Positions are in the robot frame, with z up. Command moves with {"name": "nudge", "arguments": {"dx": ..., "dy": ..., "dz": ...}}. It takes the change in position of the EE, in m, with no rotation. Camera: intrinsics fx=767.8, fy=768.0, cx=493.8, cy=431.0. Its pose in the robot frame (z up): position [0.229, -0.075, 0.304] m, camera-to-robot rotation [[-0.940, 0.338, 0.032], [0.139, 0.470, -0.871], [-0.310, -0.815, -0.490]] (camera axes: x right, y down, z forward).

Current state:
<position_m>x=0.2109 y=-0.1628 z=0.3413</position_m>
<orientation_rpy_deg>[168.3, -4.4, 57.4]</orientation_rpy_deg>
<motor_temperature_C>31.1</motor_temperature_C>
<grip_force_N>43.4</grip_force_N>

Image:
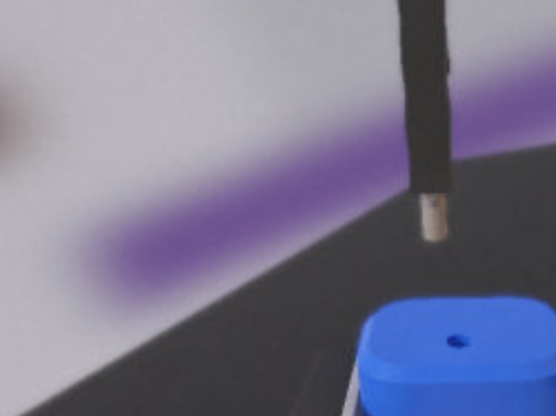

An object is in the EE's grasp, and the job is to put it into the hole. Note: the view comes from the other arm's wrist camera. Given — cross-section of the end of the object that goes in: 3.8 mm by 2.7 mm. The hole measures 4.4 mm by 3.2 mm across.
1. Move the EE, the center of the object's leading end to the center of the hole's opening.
{"name": "nudge", "arguments": {"dx": 0.0020, "dy": -0.0063, "dz": -0.0161}}
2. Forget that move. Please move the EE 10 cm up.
{"name": "nudge", "arguments": {"dx": 0.0000, "dy": 0.0000, "dz": 0.1000}}
